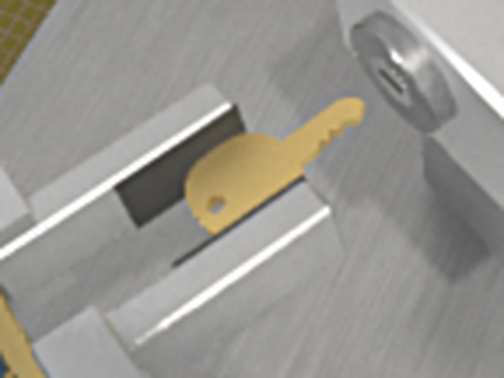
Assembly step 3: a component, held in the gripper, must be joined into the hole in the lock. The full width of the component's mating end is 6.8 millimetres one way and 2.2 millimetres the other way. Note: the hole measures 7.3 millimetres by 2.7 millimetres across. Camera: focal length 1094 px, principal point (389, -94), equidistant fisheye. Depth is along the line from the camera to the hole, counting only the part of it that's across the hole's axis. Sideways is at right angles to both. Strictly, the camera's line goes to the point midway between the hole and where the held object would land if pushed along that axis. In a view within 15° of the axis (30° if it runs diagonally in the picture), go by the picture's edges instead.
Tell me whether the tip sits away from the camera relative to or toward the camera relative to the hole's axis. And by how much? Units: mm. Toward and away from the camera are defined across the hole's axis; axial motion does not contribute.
Hard to tell from this view: somewhere between 2.0 mm toward and 10.0 mm away. A closer look or another angle would help.
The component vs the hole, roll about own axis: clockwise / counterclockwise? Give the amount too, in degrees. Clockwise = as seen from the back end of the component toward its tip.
Can't tell exactly from this view: somewhere between 21° clockwise and 29° counterclockwise. A closer look or another angle would help.
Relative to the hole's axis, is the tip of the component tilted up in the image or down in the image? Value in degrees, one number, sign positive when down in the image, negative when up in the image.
0
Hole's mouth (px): (390, 81)
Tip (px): (361, 103)
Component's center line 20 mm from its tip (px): (284, 160)
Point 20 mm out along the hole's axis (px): (314, 138)
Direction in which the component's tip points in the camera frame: [0.77, -0.53, 0.35]
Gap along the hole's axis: 7.6 mm
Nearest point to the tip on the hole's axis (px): (362, 102)
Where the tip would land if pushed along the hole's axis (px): (390, 82)
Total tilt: 0°
